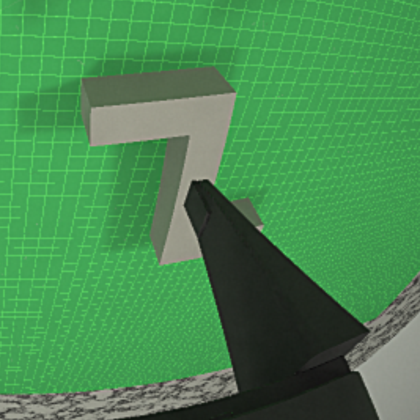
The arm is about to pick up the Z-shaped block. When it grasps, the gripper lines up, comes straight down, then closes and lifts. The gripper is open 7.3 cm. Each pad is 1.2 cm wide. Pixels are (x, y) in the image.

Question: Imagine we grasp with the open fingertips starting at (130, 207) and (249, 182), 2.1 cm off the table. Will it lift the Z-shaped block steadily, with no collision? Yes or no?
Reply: Yes
